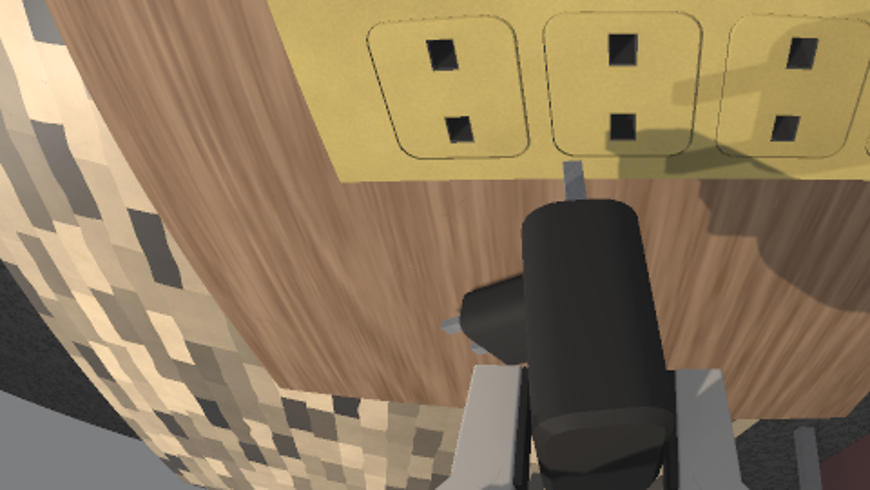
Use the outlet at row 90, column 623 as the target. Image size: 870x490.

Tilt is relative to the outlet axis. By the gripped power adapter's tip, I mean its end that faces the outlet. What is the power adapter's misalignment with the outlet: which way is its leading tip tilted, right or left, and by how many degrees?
Left, 7 degrees
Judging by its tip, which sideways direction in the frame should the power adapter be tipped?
Right
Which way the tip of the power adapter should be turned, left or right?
It should be turned to the right.
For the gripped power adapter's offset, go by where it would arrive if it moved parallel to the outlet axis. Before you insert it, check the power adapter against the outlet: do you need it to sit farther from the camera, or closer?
Closer
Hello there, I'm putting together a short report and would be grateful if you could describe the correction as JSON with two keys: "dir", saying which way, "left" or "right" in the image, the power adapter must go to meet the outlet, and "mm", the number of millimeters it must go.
{"dir": "right", "mm": 10.5}
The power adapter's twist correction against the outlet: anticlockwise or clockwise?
The twist correction is anticlockwise.
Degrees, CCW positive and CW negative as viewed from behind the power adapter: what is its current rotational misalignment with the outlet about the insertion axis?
-2°
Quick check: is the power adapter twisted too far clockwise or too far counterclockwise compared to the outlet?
clockwise
